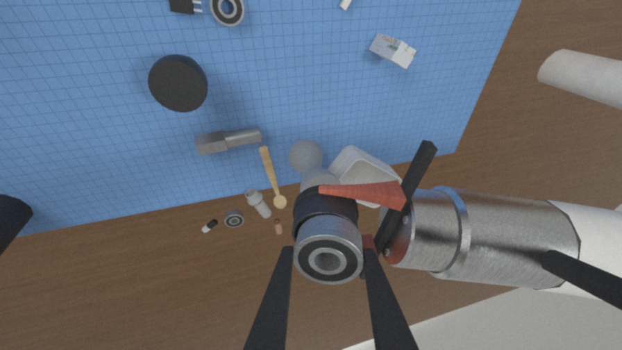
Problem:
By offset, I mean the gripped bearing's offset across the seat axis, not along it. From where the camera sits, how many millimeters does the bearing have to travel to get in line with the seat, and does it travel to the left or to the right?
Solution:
2.7 mm, to the left
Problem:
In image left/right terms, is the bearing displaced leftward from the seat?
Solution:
No
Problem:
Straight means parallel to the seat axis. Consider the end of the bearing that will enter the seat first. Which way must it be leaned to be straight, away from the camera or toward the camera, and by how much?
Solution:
Toward the camera, 7.1°
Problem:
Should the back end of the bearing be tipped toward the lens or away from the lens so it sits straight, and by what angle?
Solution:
Away from the lens, 7.1°
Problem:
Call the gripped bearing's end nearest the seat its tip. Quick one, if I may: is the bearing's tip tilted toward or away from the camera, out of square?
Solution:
Away
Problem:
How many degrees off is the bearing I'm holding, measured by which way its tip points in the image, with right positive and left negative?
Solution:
3.6°
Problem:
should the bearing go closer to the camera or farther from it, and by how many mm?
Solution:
farther from the camera, 3.5 mm
